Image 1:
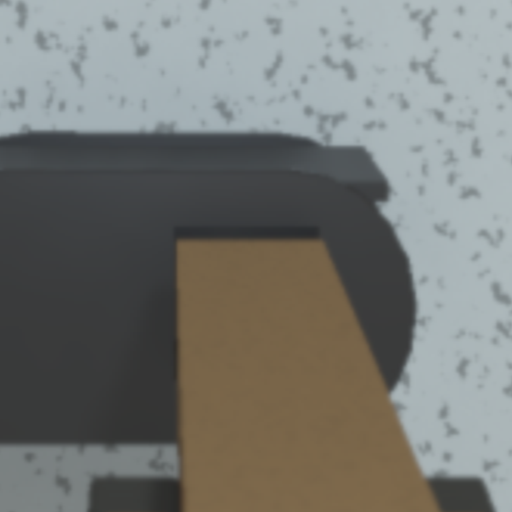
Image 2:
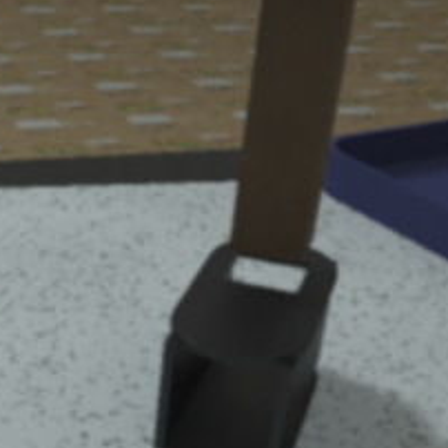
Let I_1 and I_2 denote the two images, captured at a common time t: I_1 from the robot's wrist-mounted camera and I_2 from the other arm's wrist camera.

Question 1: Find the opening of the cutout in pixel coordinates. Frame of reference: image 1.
[246, 302]
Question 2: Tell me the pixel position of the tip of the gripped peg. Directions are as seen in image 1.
[250, 318]
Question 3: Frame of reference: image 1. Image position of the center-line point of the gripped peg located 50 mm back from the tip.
[272, 433]
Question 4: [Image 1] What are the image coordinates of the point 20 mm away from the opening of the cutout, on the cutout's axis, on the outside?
[253, 339]
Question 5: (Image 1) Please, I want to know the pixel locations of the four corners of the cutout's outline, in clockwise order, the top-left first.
[174, 226], [317, 227], [320, 379], [174, 379]
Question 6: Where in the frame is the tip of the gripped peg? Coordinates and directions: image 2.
[271, 243]
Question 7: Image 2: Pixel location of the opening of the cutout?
[267, 270]
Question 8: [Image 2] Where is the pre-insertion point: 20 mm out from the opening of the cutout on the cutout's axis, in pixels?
[277, 205]
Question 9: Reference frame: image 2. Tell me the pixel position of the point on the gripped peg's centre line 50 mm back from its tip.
[299, 66]
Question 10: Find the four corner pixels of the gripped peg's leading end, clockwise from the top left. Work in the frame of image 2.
[244, 224], [314, 237], [301, 264], [228, 250]
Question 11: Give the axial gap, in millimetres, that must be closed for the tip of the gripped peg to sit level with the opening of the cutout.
8.3 mm
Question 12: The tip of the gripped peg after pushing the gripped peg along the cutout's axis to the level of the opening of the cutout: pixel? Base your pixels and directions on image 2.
[267, 270]
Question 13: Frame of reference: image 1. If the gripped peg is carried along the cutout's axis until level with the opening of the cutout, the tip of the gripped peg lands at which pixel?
[247, 303]
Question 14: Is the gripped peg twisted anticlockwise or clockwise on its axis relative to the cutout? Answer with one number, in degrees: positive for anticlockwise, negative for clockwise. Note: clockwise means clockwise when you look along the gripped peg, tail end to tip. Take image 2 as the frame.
0
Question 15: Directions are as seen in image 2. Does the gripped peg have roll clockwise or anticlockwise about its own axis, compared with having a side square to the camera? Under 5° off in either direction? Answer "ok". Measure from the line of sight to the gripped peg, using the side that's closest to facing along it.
Clockwise
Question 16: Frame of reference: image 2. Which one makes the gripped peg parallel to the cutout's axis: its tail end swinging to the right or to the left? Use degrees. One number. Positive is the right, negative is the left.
0
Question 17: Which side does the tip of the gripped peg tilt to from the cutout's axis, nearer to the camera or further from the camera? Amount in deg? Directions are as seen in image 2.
0°
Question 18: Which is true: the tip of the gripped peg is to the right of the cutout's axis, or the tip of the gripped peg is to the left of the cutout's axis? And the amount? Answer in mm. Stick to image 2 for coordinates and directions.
Right, 0.1 mm
